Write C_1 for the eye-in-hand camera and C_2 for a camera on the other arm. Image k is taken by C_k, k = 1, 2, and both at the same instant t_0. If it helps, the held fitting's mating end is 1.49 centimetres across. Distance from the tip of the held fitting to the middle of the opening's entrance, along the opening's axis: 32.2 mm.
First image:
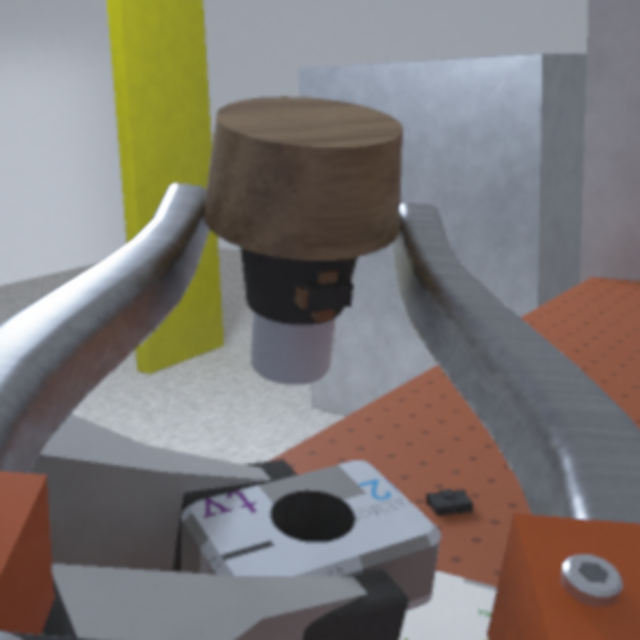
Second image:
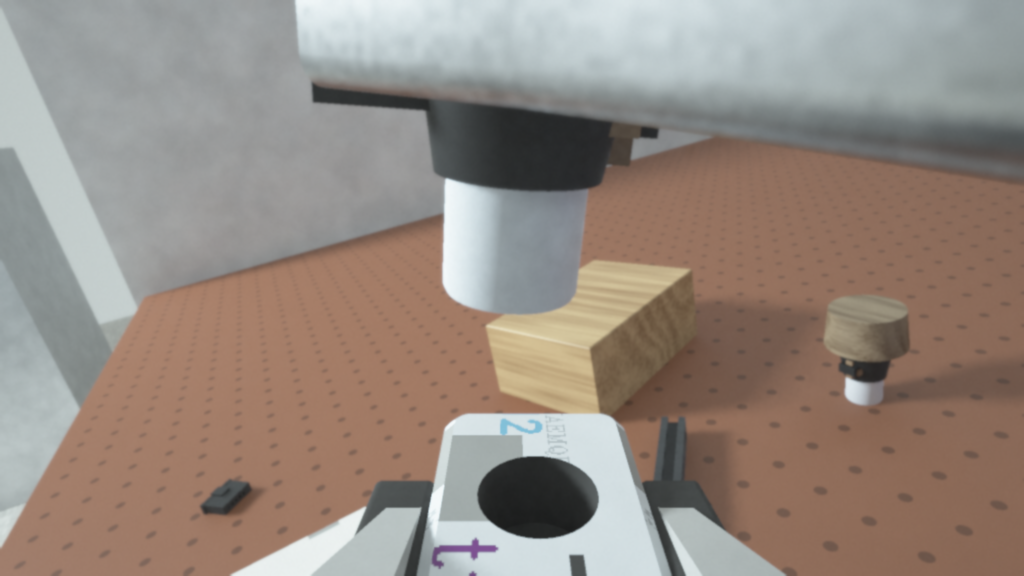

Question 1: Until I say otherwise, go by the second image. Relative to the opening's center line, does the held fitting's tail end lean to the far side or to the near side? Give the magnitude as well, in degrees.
1° to the near side
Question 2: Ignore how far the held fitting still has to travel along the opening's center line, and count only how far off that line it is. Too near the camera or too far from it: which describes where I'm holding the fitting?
Too near the camera.
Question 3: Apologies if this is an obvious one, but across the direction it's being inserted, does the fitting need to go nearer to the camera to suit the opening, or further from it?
further
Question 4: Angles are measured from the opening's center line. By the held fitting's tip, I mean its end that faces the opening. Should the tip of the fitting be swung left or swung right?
It should be swung right.
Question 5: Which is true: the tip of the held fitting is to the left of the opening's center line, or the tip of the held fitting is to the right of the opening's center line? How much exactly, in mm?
3.7 mm left
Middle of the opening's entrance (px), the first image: (312, 515)
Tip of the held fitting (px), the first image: (290, 364)
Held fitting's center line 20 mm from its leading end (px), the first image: (298, 265)
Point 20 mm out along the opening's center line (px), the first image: (319, 426)
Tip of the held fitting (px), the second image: (509, 289)
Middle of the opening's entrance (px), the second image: (537, 493)
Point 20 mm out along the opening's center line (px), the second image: (540, 365)
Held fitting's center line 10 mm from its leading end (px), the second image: (515, 201)
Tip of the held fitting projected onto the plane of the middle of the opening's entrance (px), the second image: (510, 518)
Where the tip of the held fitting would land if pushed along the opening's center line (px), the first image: (281, 510)
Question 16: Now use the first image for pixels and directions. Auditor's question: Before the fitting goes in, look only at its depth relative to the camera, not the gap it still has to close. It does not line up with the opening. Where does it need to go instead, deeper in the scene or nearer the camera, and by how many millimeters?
Nearer the camera, 0.8 mm
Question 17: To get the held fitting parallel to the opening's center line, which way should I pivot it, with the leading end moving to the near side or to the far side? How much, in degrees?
4° to the near side
